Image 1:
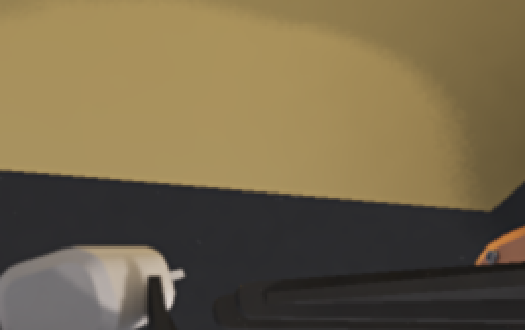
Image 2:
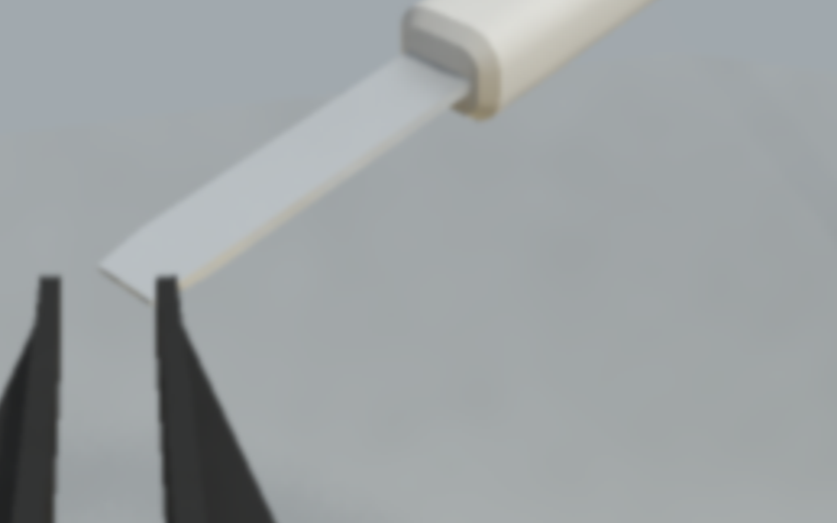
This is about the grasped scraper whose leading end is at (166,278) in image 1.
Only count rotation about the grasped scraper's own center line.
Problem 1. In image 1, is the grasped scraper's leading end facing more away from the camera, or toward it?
away
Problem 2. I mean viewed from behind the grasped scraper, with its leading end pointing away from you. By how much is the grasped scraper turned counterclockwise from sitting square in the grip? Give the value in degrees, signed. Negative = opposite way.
17
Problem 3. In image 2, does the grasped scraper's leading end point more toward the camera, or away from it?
toward
